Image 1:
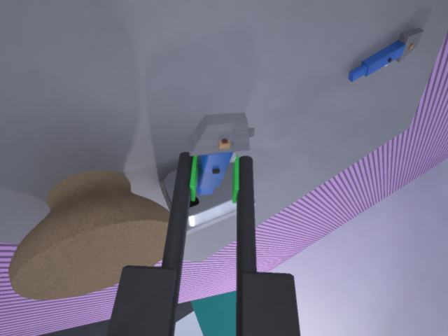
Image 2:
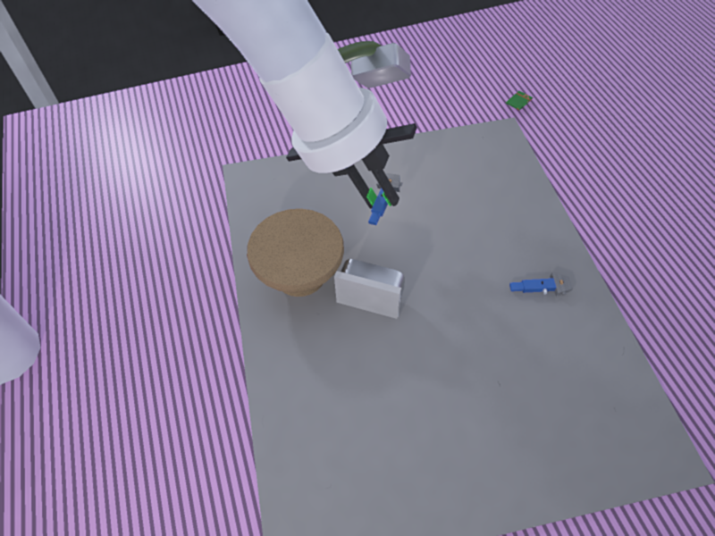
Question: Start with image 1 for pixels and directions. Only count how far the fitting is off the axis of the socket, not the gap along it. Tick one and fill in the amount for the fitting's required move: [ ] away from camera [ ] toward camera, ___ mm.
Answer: Away from camera, 14.8 mm

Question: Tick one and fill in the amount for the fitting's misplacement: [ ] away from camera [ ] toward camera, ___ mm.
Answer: Toward camera, 14.8 mm

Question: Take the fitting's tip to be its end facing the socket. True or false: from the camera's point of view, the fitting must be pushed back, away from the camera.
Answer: True

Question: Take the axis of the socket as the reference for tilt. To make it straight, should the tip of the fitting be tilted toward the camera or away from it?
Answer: The tip should be tilted 7° toward the camera.

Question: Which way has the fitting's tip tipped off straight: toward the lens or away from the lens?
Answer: Away from the lens, by 7°.

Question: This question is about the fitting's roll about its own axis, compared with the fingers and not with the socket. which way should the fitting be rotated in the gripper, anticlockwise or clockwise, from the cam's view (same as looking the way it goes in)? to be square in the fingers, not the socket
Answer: clockwise

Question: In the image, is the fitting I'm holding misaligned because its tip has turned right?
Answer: No

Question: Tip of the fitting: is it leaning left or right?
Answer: Left.

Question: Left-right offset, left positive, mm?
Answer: -8.1 mm

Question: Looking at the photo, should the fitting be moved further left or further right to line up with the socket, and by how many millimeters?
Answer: Further left, 8.1 mm

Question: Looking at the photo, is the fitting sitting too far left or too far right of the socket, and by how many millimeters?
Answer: Too far right, 8.1 mm

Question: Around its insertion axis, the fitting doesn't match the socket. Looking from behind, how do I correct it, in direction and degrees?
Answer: Counter-clockwise by 11°

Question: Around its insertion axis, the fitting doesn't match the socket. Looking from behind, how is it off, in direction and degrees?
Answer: Clockwise by 11°
